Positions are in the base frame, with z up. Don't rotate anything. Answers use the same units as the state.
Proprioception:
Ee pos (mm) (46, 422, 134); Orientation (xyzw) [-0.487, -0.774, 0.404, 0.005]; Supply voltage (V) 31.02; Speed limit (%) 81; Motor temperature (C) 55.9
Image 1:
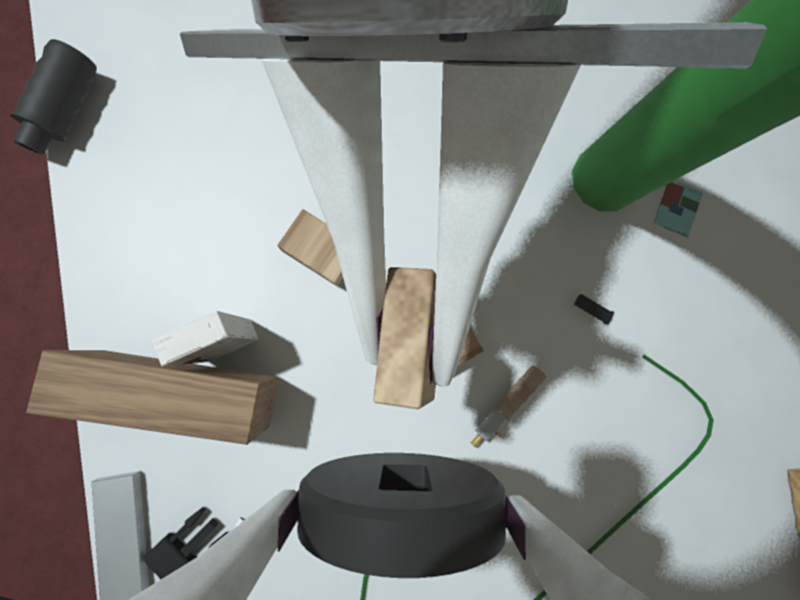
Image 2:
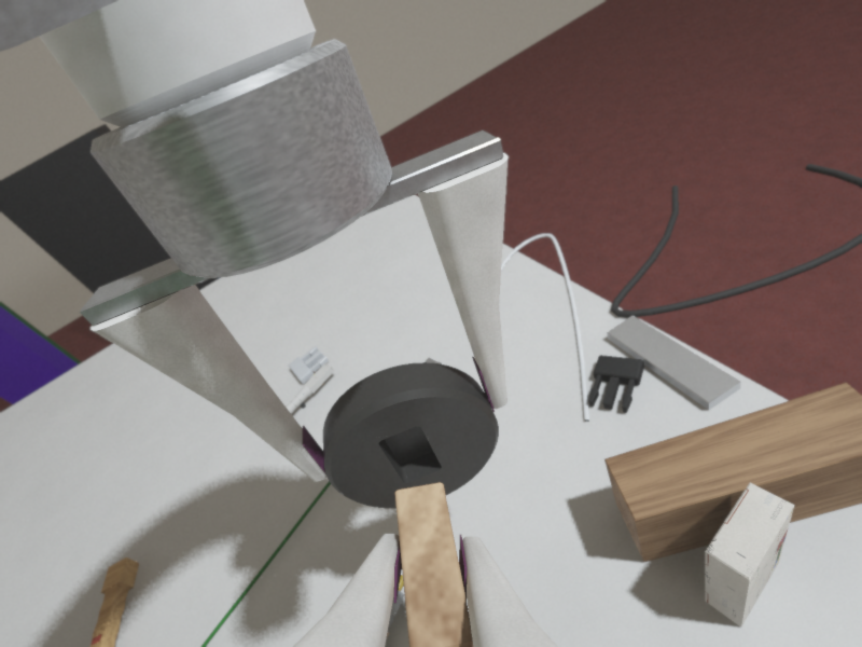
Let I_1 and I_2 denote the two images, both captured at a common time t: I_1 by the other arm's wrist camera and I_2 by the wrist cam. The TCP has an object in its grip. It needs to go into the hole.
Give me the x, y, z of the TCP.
(46, 422, 134)
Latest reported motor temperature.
55.9 C
